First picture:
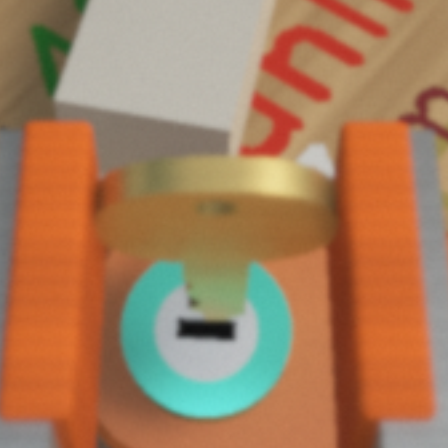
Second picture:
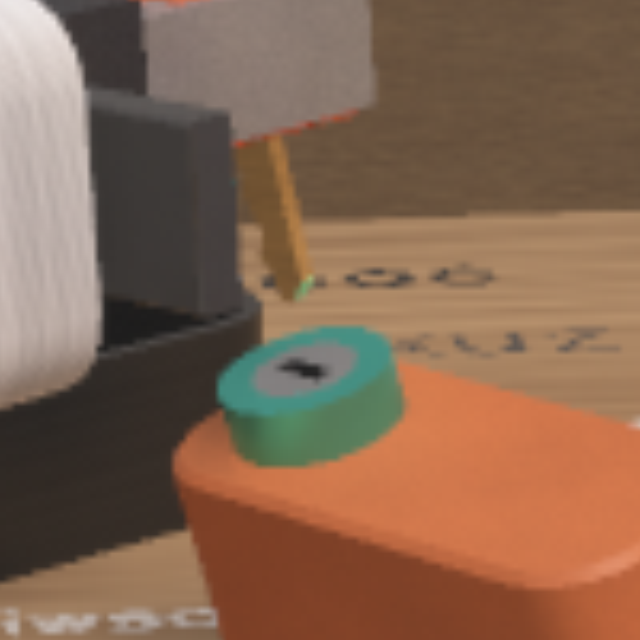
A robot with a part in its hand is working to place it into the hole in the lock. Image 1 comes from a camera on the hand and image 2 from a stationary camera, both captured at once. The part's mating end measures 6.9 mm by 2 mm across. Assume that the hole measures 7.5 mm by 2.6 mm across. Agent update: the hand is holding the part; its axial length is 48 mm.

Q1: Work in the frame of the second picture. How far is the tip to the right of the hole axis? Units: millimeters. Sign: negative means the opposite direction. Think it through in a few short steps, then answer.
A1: Tip at (292, 297), hole at (304, 369)
Gap along the axis ≈ 9.7 mm
Pushed straight in, it lands at (312, 369)
Its miss has a component of 8.1 px right
Scale that way ≈ 8.42 px/mm
Offset = 8.1 / 8.42 = 1.0 mm
=> +1.0
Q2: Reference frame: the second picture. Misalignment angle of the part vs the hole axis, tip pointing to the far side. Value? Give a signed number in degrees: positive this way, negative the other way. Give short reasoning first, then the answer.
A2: If it were straight, the part would be seen about 65° from end-on
It's seen about 67° from end-on
Its back end leans 67 - 65 = 2° to the far side, so its tip points to the near side
=> -2
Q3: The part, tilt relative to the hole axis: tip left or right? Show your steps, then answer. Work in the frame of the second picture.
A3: Tip at (292, 297)
10 mm back along its center line: (274, 220)
If it were straight, that would be at (271, 222)
The difference has a component of 3.3 px right
At about 8.54 px/mm, that's 3.3 / 8.54 = 0.4 mm
Its back end leans asin(0.4 / 10) = 2° that way, so its tip points left
=> left
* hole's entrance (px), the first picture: (206, 329)
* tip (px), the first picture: (214, 311)
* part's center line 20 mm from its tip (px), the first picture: (215, 265)
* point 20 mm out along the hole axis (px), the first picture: (205, 297)
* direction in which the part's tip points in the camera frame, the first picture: [0.00, 0.34, 0.94]
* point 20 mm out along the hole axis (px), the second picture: (262, 220)
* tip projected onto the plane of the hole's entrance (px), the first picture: (214, 326)
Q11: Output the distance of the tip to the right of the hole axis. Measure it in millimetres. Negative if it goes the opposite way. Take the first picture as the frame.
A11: +1.0
